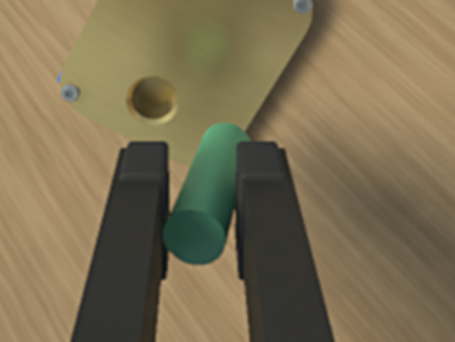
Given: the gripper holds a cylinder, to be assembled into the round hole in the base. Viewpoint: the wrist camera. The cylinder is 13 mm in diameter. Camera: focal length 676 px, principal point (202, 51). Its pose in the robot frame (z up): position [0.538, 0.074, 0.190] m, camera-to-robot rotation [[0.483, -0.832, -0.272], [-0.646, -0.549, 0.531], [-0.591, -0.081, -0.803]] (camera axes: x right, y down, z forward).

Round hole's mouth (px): (152, 100)
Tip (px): (226, 145)
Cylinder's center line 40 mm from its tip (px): (197, 230)
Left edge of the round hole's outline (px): (130, 99)
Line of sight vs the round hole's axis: 23°
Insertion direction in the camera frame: [0.00, -0.31, 0.95]
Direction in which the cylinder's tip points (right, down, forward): [0.18, -0.31, 0.93]
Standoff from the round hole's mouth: 31.6 mm
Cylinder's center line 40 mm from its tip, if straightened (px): (232, 231)
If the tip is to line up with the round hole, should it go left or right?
Left
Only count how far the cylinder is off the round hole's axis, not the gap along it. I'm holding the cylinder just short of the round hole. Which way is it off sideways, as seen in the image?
Right.
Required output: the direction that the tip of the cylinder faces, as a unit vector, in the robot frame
[0.09, 0.55, -0.83]
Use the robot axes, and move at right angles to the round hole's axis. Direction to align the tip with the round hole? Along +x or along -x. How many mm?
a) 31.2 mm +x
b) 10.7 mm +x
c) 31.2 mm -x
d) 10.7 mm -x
d
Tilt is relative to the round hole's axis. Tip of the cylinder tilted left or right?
Right
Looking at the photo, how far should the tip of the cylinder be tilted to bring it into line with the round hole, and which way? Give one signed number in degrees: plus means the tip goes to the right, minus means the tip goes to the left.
-10°
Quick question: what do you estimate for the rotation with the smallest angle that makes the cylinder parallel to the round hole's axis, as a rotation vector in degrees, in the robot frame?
[9, 4, 3]
